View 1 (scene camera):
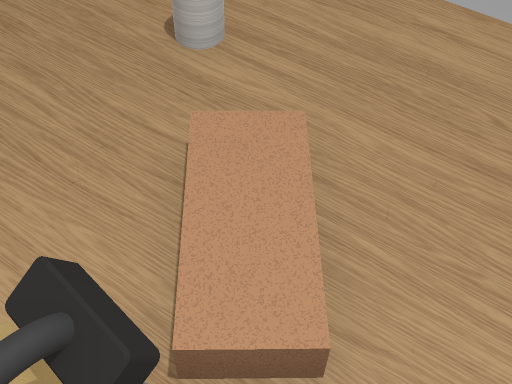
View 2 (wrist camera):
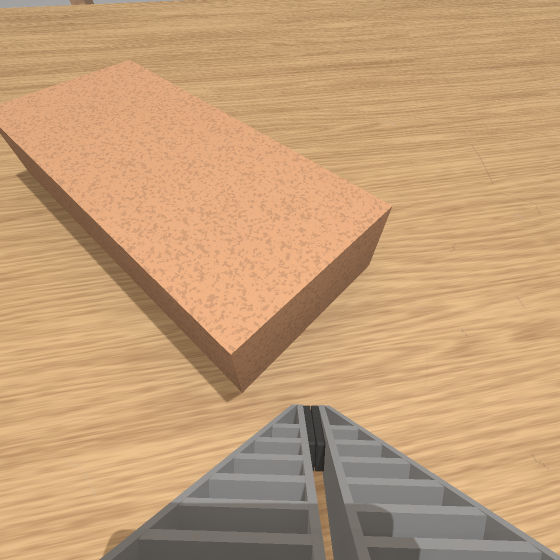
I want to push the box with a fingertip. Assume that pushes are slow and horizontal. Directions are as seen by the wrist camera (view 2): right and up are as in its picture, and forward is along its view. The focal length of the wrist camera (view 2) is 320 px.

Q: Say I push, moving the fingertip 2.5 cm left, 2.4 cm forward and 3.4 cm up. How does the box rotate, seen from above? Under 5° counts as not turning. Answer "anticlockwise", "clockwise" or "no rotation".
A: no rotation

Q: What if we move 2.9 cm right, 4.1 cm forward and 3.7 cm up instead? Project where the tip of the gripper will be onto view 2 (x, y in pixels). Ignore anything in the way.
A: (367, 293)
